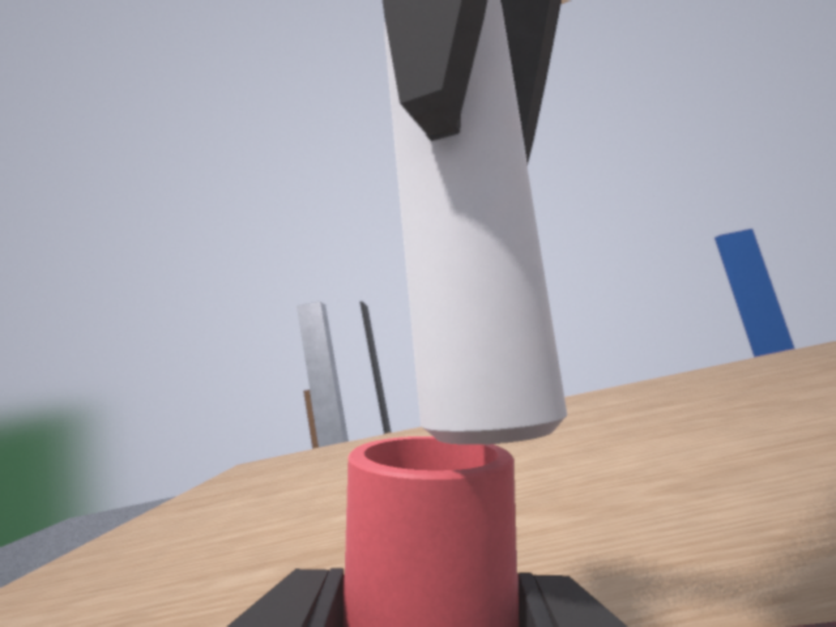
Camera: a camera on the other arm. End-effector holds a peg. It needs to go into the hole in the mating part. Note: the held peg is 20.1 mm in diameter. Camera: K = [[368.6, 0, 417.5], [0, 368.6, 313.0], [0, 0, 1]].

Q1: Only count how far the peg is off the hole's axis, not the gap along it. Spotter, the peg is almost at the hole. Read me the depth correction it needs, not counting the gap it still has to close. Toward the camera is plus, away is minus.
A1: -8 mm
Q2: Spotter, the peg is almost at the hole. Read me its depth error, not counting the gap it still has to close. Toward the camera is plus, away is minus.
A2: +8 mm
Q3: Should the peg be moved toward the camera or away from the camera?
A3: away from the camera
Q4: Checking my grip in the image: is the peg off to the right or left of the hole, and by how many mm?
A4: Right, 9 mm
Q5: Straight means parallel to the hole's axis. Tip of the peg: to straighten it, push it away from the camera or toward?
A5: Away
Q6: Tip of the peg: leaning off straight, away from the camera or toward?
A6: Toward
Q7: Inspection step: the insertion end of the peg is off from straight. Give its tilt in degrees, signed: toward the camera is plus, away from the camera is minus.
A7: 2°
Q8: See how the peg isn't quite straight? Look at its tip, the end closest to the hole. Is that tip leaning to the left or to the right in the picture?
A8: Right
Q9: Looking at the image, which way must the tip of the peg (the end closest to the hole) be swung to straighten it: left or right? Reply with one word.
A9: left
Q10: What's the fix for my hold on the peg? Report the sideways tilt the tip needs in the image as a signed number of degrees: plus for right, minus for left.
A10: -6°
